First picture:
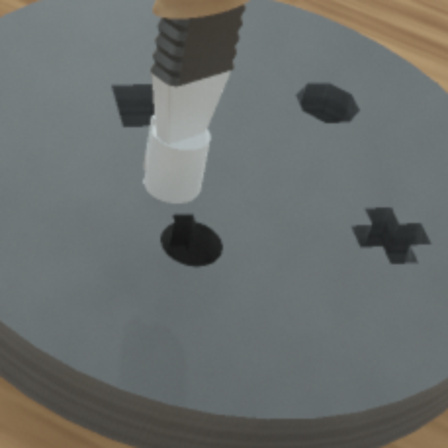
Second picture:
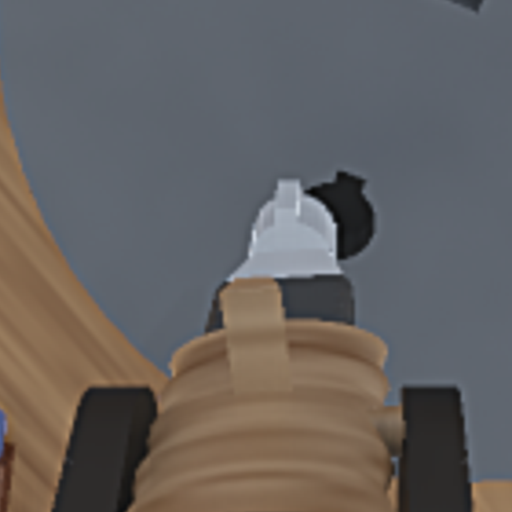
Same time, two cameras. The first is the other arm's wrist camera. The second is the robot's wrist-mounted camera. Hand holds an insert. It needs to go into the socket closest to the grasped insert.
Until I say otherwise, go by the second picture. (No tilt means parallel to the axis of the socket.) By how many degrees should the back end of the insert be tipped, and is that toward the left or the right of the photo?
1.7°, toward the left.
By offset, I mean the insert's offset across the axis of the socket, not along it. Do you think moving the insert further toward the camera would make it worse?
Yes
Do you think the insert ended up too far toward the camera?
Yes
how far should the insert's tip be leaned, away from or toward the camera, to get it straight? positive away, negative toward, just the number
-7.4°
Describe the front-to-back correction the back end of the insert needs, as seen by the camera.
Leaning away from the camera
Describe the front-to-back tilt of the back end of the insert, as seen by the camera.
Leaning toward the camera
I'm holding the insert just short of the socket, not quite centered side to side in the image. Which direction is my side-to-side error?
Leftward.
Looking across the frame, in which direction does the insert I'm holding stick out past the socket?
To the left.
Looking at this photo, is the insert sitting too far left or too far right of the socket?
It's sitting too far left.
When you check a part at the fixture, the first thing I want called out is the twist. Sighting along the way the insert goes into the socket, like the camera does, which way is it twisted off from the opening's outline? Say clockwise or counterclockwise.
counterclockwise
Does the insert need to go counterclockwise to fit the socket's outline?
No
